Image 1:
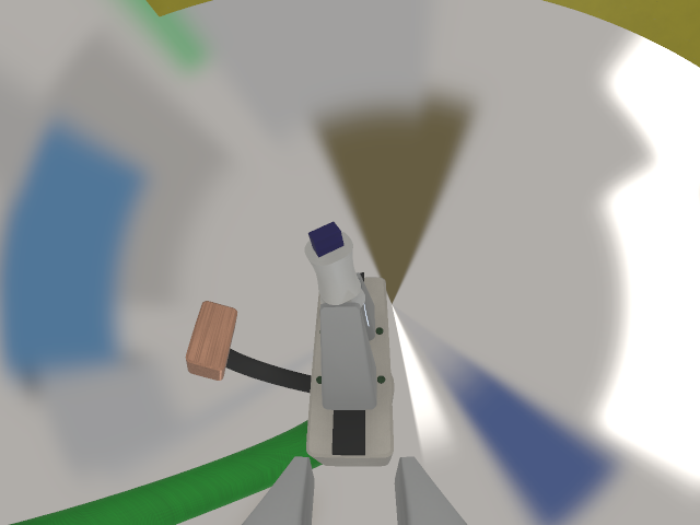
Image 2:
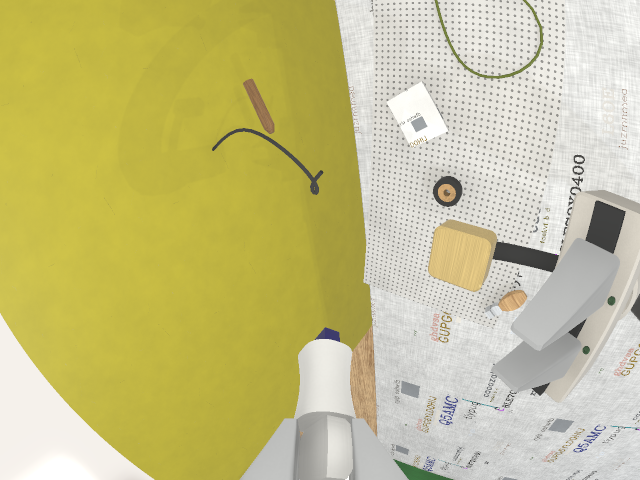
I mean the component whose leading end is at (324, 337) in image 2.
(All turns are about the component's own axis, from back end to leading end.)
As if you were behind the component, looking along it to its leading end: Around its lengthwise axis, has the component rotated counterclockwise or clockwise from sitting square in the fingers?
clockwise
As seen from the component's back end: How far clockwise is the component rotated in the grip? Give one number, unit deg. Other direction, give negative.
28
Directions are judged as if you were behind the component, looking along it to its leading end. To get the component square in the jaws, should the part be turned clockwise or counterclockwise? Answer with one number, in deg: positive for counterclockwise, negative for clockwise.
28
